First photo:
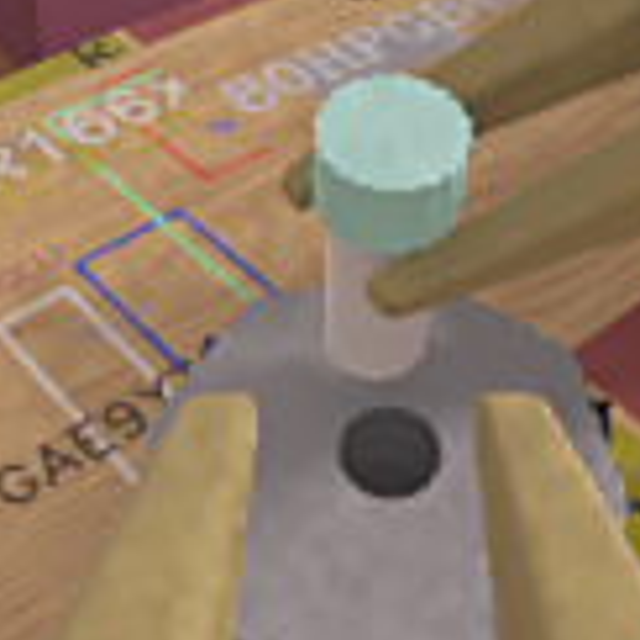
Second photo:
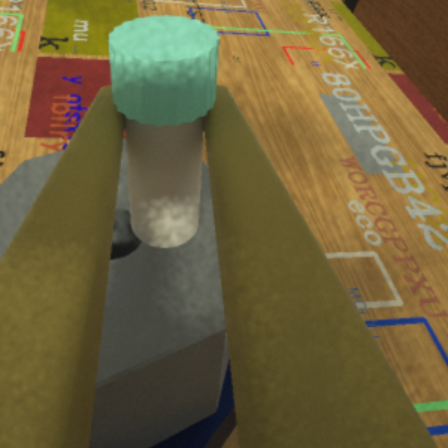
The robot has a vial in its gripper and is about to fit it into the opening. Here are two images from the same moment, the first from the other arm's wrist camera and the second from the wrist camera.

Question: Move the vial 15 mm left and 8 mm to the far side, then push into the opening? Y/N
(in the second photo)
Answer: Yes. It's already straight, so go ahead.
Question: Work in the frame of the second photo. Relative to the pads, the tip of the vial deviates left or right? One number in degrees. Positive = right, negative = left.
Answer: 0
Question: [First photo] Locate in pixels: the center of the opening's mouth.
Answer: [390, 452]
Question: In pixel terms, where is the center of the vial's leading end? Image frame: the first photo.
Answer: [374, 338]
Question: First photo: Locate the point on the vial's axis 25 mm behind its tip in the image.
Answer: [382, 255]
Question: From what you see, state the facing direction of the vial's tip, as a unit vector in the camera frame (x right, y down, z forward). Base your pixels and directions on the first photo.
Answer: [-0.04, 0.49, 0.87]
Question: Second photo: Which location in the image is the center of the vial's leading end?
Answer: [164, 222]
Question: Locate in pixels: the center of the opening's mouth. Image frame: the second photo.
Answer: [112, 232]
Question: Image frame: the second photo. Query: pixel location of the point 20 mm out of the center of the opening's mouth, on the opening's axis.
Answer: [107, 182]
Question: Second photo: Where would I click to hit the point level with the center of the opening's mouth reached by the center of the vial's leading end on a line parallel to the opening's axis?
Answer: [164, 251]
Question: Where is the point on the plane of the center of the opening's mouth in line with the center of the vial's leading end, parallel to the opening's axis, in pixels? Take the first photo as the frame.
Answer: [372, 372]
